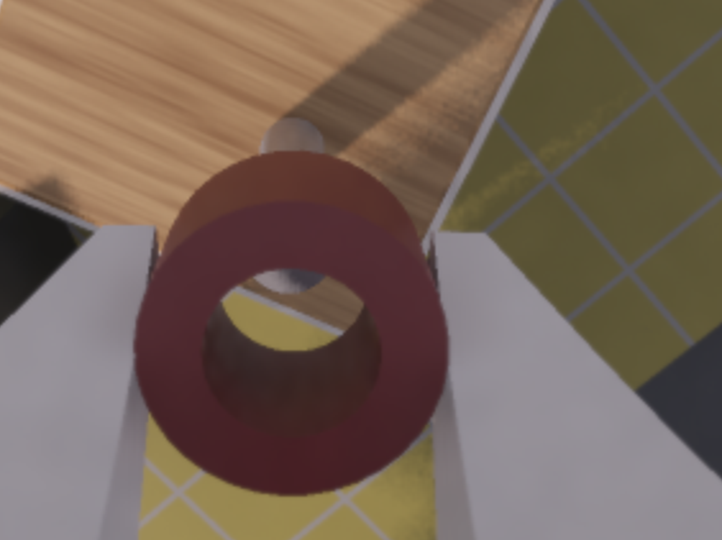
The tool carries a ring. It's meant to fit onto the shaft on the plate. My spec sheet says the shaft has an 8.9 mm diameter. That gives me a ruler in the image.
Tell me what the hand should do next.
It's lined up and straight, so push it straight on.
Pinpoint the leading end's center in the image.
(293, 280)
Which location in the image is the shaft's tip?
(289, 250)
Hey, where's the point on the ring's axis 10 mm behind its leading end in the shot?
(292, 315)
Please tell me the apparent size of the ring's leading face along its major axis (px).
264
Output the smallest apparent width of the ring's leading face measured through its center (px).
251
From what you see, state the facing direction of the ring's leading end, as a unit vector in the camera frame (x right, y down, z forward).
[0.00, -0.35, 0.94]
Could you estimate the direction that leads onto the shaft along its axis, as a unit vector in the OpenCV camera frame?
[0.00, -0.35, 0.94]
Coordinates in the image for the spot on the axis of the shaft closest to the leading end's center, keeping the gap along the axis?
(288, 268)
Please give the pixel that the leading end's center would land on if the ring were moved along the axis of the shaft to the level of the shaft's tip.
(293, 262)
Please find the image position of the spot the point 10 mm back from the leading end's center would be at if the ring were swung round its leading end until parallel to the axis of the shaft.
(292, 315)
